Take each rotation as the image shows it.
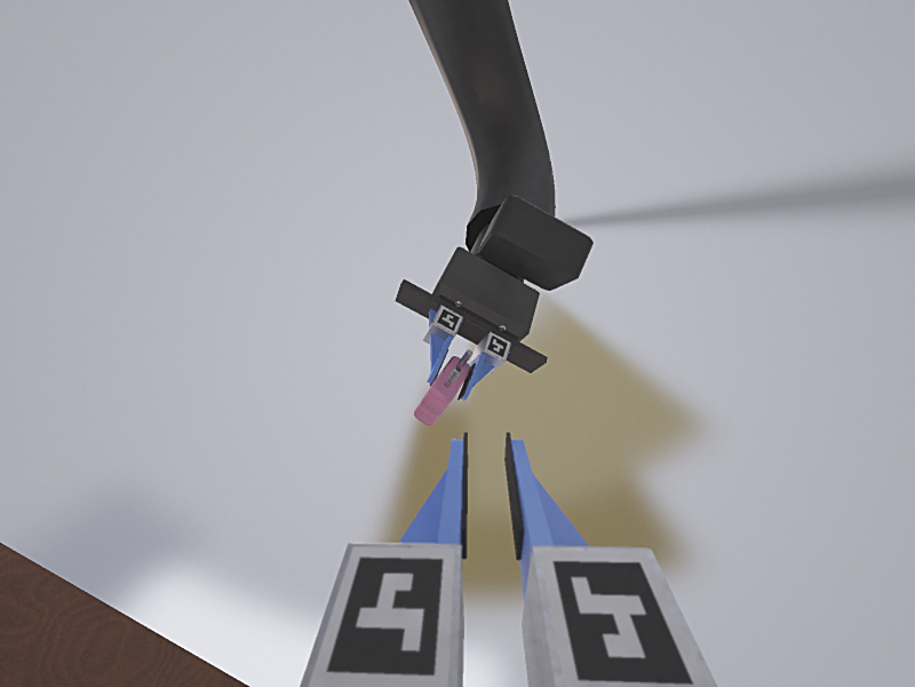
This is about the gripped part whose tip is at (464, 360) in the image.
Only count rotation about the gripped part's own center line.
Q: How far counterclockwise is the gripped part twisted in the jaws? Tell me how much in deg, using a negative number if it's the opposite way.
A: -11
